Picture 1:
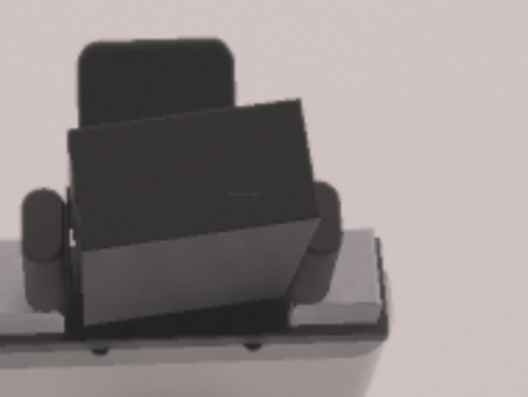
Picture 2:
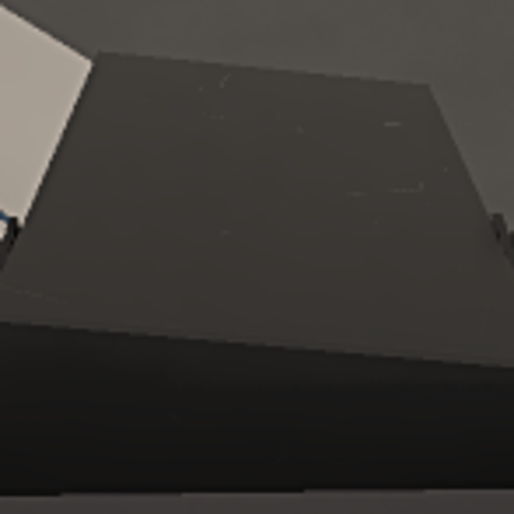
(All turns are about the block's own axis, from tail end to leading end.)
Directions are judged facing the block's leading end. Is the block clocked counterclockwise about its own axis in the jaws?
Yes
